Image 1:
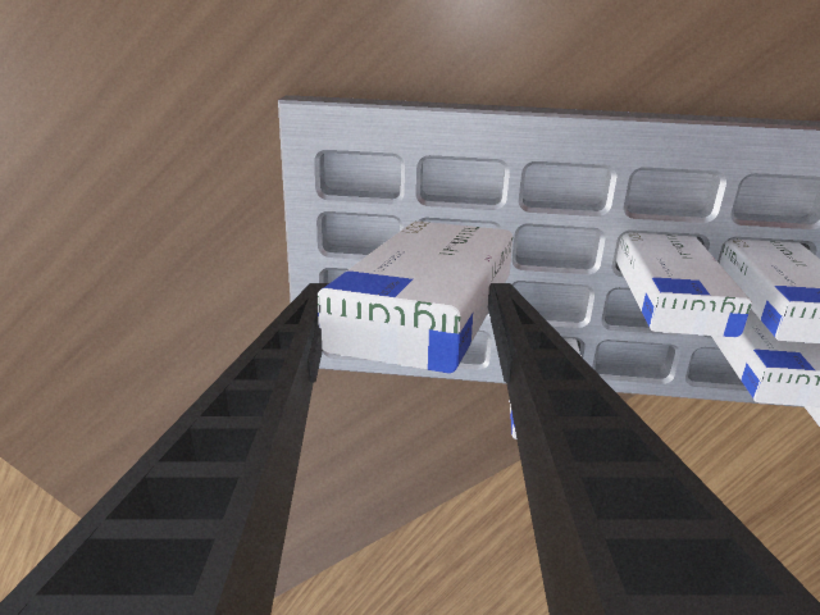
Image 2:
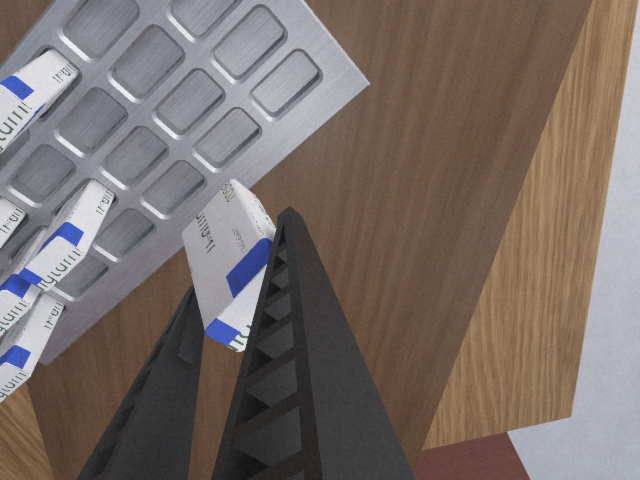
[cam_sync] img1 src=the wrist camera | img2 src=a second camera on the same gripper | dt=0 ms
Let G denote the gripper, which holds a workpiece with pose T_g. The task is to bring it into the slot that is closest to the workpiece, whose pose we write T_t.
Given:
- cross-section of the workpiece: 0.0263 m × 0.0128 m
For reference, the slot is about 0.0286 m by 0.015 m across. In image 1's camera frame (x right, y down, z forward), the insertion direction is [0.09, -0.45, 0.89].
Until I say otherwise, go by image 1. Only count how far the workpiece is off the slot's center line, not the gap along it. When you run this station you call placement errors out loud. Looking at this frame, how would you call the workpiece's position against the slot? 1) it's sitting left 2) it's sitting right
2

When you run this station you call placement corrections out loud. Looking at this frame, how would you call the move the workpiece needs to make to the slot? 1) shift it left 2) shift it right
1

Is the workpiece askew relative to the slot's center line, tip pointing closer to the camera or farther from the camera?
farther

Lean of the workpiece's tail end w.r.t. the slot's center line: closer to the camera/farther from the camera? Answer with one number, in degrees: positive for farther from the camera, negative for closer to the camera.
-5.1

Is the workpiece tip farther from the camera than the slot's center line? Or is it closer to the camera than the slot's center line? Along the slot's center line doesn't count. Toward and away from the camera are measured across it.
closer

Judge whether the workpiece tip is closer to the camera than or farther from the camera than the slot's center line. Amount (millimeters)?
closer, 1.1 mm

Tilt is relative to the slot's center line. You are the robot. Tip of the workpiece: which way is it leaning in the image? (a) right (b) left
a

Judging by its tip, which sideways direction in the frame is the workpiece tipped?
Right
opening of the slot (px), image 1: [461, 183]
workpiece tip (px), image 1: [459, 249]
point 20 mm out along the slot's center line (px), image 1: [460, 200]
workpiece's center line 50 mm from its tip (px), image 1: [393, 323]
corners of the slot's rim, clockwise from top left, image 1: [421, 159], [506, 163], [501, 206], [419, 201]
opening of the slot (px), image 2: [226, 141]
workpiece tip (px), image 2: [220, 216]
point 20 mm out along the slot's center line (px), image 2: [224, 159]
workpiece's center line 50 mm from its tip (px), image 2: [253, 298]
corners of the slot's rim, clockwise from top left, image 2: [192, 150], [237, 107], [262, 131], [217, 172]
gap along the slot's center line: 63.8 mm
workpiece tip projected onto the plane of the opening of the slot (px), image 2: [227, 143]
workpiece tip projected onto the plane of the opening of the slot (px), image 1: [464, 180]
